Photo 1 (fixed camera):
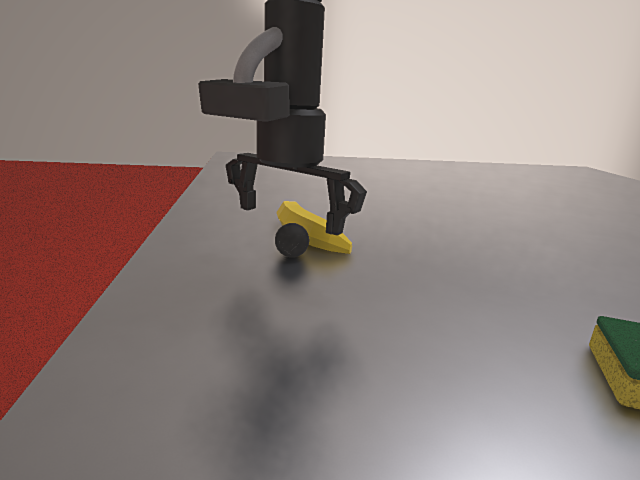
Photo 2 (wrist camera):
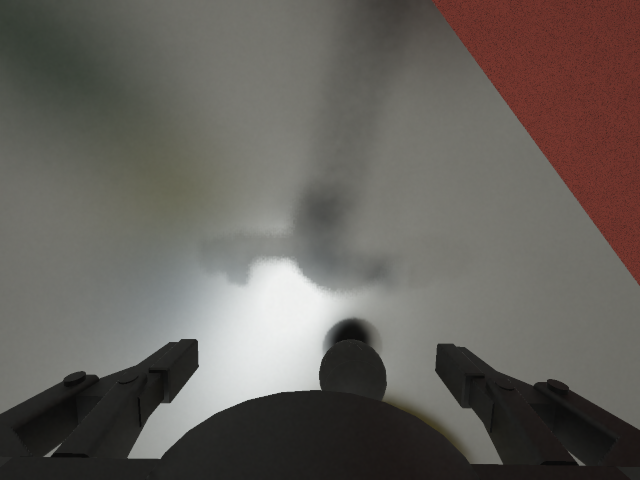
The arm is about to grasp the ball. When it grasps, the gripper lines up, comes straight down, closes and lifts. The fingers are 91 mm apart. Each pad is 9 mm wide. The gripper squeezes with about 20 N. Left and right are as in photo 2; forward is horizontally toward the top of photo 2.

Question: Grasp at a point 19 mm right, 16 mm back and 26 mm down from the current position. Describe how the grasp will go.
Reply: It slips out as the fingers close.
